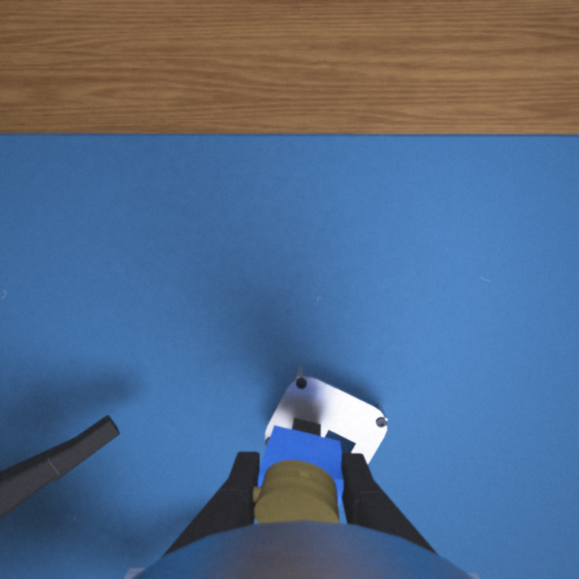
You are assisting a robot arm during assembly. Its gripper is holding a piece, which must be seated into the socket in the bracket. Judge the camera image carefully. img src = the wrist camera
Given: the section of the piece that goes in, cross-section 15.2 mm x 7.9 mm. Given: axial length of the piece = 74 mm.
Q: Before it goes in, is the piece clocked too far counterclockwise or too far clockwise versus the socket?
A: counterclockwise
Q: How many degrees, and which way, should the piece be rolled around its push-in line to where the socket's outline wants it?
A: 14° clockwise.
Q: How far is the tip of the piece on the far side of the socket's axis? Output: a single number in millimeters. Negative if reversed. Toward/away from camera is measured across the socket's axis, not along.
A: -10.0
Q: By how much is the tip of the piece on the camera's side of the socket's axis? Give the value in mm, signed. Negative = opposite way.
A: 10.0
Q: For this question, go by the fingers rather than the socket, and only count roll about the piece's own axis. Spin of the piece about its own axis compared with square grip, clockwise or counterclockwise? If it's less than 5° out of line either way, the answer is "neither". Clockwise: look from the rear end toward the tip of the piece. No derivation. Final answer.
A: Clockwise
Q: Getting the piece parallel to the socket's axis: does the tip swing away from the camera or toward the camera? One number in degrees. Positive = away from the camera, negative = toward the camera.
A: -7
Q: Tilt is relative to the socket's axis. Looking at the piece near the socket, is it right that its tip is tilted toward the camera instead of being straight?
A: No
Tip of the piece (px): [306, 427]
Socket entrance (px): [338, 443]
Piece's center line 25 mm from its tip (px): [303, 449]
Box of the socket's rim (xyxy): [320, 429, 356, 457]
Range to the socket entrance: 20.6 cm
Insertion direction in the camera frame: [0.07, -0.14, 0.99]
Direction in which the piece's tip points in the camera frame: [0.08, -0.03, 1.00]
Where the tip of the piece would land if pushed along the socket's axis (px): [306, 426]
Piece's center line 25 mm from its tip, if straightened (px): [304, 455]
